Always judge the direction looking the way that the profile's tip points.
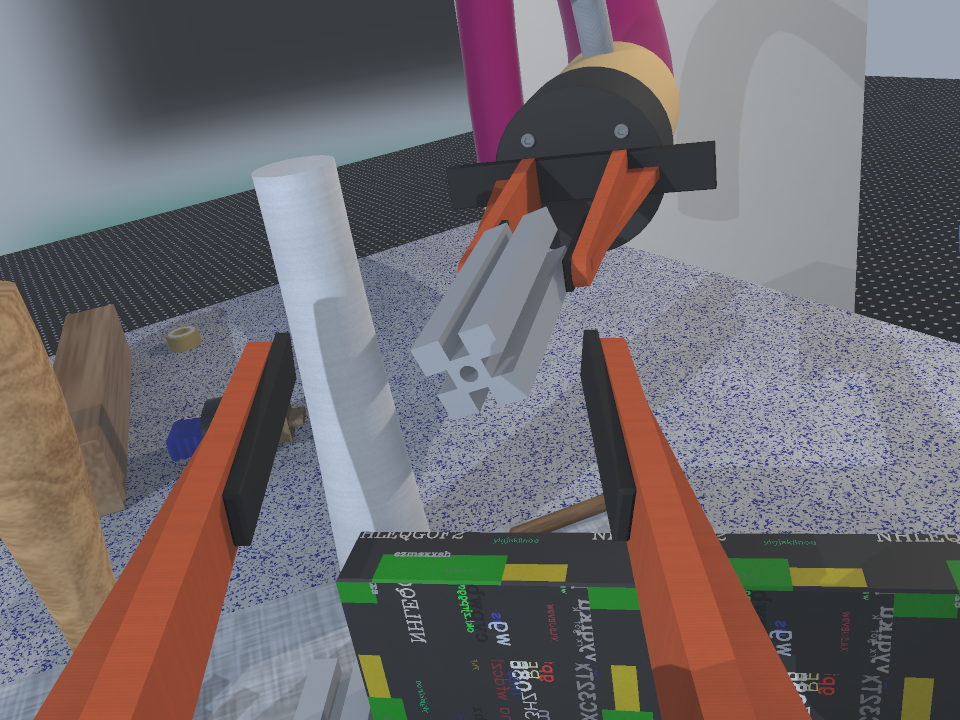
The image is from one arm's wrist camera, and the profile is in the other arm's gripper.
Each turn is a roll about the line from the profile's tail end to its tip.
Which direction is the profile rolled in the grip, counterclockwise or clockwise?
Clockwise
